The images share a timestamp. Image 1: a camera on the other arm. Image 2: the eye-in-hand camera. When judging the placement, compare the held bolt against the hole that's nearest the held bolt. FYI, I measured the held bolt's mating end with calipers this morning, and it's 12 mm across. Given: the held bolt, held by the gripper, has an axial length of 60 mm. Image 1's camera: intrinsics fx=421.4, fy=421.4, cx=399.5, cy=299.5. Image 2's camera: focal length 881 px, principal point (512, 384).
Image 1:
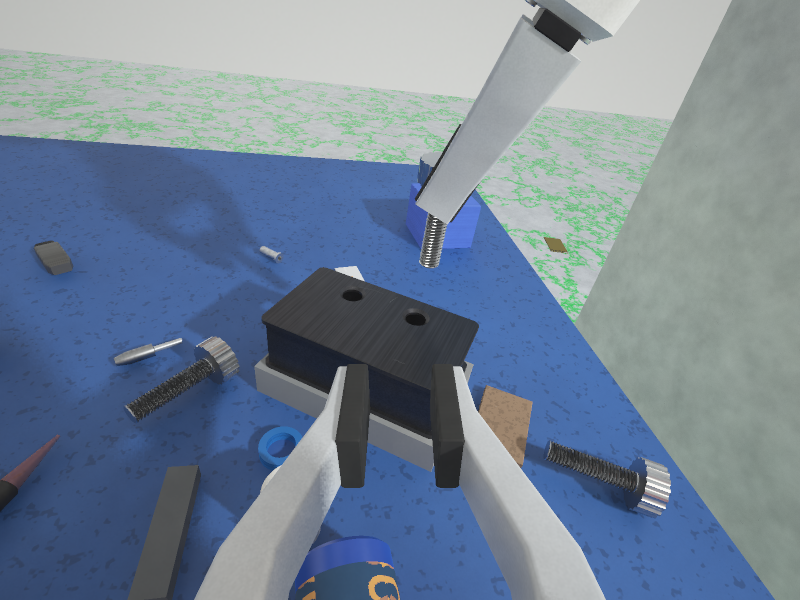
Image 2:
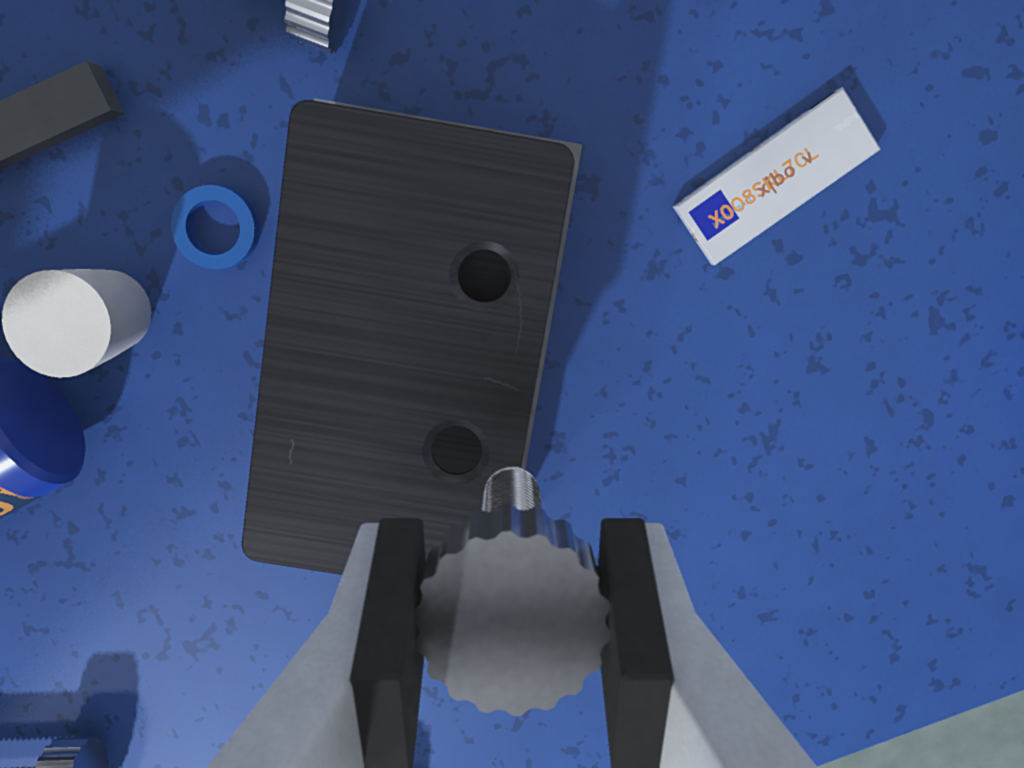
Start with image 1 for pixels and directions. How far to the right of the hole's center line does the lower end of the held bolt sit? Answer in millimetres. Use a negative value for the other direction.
1.6
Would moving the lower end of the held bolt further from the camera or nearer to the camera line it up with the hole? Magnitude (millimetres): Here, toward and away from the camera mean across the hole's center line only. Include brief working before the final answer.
Image 1: tip at (428, 263), hole at (415, 316)
Image 2: tip at (511, 492), hole at (456, 452)
Let g be the gap along the axis, d the offset away from image 1's camera, and s the offset to the right in image 1
s ≈ 1.6 mm
In image 1 it looks 32.1 mm out along the axis: 0.78 g + 0.62 d = 32.1
In image 2 it looks 13.4 mm across the axis (right is positive): 0.95 d + 0.32 s = 13.4
Solving: g = 30.4 mm, d = 13.6 mm
So: 13.6 mm nearer
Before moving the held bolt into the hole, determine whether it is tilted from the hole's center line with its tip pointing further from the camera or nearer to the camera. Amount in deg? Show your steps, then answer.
If it were straight, the held bolt would be seen about 59° from end-on
It's seen about 59° from end-on
Its back end leans 59 - 59 = 0°
So: 0°
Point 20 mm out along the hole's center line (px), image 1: (421, 290)
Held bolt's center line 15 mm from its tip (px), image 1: (433, 241)
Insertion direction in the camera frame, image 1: [-0.12, 0.80, 0.59]
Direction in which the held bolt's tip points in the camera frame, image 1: [-0.12, 0.80, 0.59]
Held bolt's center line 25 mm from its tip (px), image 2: (511, 535)
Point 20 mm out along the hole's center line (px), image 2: (450, 476)
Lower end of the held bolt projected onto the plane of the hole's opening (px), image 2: (511, 453)
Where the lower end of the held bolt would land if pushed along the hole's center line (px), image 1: (421, 304)
